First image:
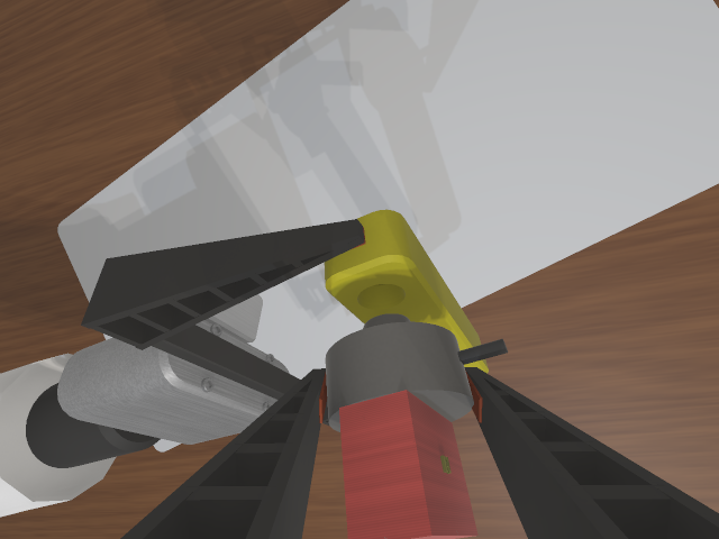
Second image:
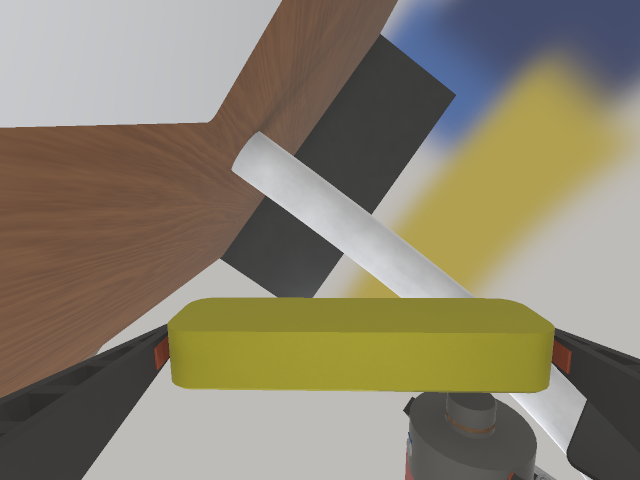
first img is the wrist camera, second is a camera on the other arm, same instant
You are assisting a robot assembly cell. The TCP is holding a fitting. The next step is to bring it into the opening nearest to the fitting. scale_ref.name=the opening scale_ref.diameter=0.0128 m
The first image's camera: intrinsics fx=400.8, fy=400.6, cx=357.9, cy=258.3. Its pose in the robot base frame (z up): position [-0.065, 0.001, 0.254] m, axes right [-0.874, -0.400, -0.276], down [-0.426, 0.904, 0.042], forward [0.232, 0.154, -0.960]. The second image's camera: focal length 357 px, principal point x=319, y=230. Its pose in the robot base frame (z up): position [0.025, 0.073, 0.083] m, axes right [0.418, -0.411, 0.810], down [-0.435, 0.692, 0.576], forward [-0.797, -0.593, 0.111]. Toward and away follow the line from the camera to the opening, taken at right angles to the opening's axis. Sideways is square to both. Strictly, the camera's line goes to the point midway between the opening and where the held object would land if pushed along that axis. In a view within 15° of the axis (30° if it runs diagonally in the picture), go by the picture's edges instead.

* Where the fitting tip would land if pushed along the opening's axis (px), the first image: x=383, y=300
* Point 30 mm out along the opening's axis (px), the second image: x=472, y=468
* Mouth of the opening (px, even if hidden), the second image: x=478, y=370
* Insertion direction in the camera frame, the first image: [-0.08, -0.79, 0.61]
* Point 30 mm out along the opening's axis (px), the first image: x=397, y=413
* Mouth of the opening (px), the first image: x=381, y=297
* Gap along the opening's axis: 8 mm
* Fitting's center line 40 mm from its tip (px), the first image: x=415, y=506
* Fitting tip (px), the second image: x=471, y=396
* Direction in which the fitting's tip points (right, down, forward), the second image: [0.00, -0.99, -0.17]
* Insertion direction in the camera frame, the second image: [-0.01, -0.99, -0.16]
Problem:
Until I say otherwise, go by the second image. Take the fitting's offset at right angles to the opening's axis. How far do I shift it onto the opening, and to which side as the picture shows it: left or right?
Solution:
1 mm to the right
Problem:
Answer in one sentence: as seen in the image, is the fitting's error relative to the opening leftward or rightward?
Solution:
Its error is leftward.
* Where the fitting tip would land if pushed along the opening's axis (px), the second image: x=473, y=370
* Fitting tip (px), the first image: x=386, y=325
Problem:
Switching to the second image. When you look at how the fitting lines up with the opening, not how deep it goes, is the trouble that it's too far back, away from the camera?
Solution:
No
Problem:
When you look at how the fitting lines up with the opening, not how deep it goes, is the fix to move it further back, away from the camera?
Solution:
Yes
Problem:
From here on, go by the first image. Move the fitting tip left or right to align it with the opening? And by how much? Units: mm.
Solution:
0 mm
